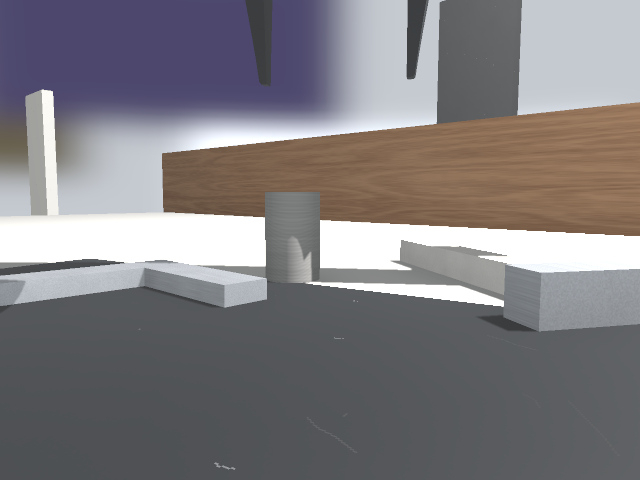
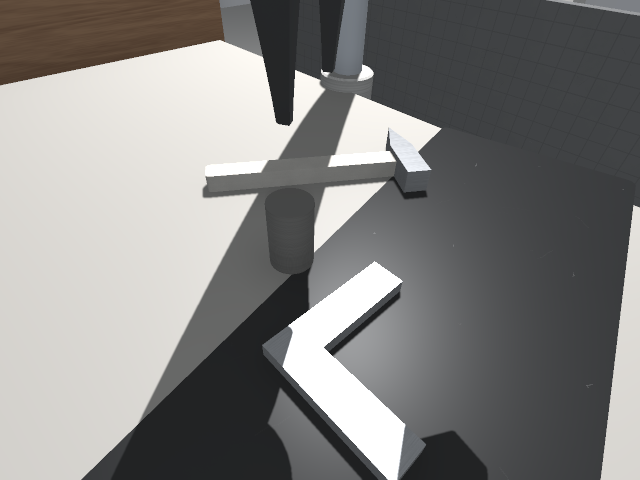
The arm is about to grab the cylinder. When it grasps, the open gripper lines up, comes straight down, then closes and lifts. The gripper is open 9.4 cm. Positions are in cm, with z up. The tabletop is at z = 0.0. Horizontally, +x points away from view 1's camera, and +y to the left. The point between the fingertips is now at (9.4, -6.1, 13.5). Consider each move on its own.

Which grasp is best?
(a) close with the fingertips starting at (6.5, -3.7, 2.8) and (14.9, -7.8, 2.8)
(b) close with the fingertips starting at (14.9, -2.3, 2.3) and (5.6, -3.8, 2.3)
(b)

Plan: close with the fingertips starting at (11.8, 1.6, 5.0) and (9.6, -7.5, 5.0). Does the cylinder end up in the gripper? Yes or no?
Yes

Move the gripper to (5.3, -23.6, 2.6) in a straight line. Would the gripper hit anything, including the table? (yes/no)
no

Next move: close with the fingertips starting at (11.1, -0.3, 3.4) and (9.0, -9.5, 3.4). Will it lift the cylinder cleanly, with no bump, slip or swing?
Yes.

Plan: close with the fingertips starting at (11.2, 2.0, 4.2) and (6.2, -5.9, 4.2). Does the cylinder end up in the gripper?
No

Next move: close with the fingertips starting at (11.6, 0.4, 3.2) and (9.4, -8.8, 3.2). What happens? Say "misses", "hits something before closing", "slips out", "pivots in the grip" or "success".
success

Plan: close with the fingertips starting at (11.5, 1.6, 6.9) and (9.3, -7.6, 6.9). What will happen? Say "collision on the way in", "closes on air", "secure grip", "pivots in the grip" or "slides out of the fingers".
closes on air

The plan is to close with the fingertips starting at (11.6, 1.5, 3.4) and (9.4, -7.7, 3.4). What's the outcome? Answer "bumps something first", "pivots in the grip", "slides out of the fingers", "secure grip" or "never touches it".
secure grip

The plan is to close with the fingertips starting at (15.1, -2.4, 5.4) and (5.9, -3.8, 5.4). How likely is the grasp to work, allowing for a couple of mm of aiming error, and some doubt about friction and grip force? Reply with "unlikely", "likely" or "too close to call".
likely
